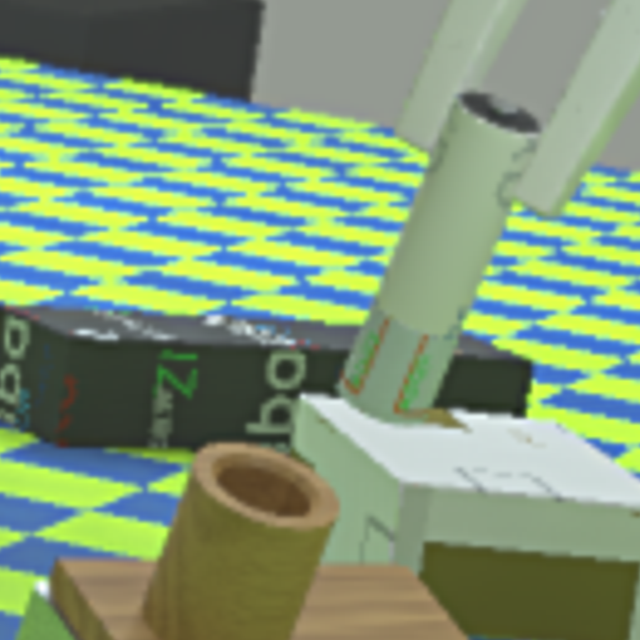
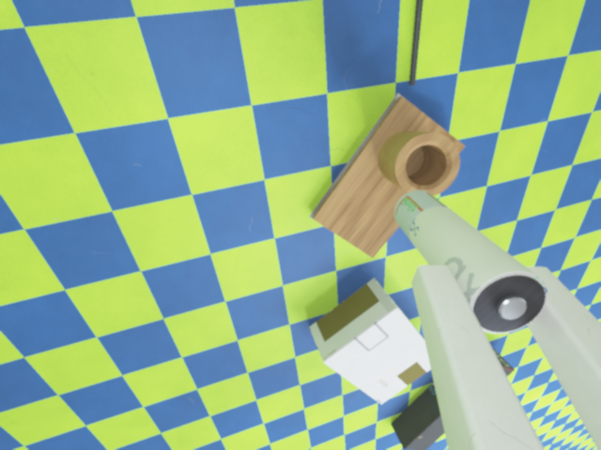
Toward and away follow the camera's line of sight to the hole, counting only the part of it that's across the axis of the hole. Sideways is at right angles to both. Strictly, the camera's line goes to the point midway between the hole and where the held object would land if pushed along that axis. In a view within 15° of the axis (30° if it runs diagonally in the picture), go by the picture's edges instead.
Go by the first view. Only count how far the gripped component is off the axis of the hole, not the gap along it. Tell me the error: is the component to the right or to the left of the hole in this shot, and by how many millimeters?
To the right, 11.9 millimeters
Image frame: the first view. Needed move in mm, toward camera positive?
9.3 mm
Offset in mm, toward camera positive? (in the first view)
-9.3 mm
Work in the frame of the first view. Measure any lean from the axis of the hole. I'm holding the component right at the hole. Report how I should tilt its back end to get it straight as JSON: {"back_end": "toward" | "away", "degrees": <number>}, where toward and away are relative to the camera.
{"back_end": "toward", "degrees": 5}
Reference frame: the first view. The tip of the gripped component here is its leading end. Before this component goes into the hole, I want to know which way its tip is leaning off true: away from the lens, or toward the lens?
Toward the lens
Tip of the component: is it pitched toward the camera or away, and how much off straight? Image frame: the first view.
Toward, 5°
